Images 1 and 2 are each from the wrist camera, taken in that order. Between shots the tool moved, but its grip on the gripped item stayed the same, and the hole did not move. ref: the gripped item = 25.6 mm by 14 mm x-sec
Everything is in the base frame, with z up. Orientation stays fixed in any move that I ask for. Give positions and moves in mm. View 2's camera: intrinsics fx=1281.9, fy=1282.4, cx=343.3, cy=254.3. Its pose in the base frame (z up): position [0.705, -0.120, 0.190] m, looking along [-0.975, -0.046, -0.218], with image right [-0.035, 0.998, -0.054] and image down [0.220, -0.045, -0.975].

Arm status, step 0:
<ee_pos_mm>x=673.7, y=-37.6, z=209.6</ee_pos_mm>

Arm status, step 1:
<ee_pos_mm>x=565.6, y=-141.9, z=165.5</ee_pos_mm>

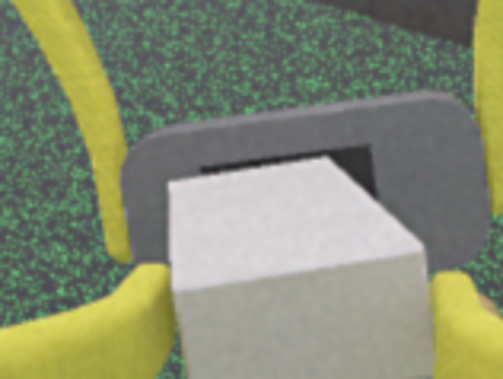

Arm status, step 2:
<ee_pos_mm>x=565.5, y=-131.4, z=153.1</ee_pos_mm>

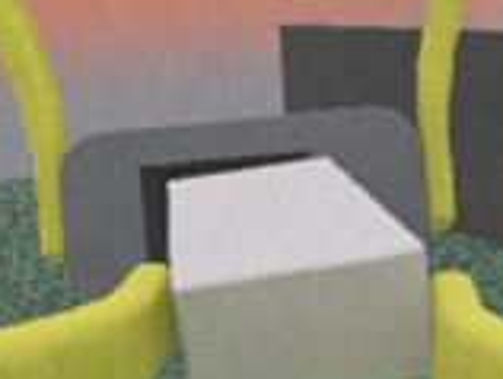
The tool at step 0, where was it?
x=673.7, y=-37.6, z=209.6
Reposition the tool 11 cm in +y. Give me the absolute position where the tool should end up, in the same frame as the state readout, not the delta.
x=565.5, y=-21.4, z=153.1
